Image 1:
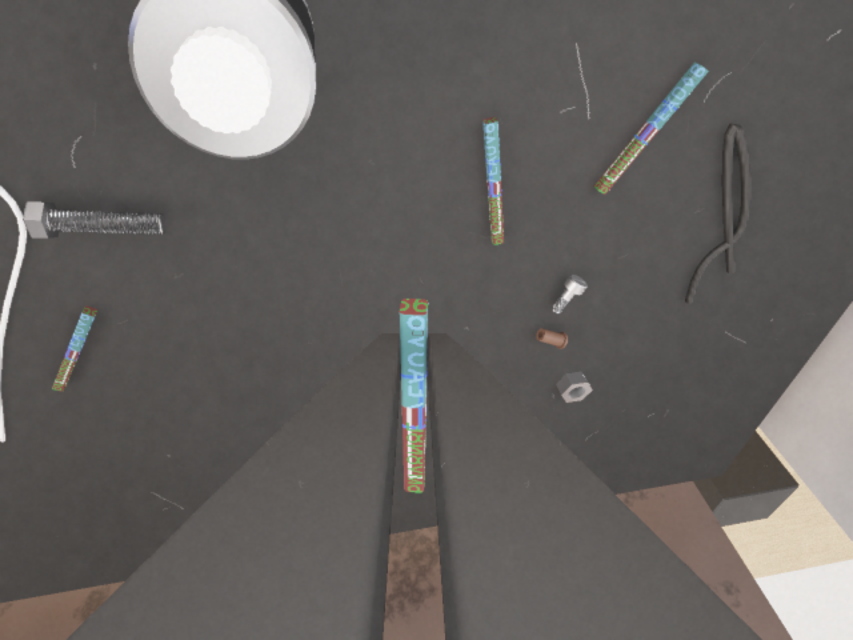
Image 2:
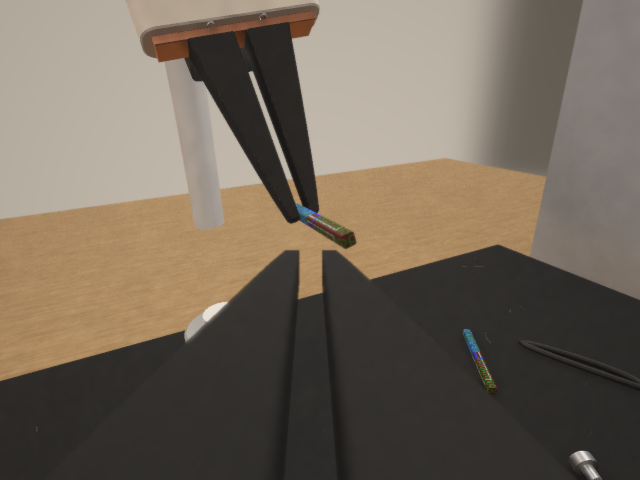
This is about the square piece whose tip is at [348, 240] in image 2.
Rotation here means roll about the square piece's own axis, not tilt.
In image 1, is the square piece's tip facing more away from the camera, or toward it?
away
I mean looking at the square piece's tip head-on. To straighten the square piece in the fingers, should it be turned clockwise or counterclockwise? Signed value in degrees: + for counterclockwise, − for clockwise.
-6
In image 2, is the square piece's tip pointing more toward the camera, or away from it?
toward
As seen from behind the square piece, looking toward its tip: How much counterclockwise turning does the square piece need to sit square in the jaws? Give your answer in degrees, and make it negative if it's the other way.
6
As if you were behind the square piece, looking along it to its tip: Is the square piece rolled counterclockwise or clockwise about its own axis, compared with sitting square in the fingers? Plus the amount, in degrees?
clockwise, 6°
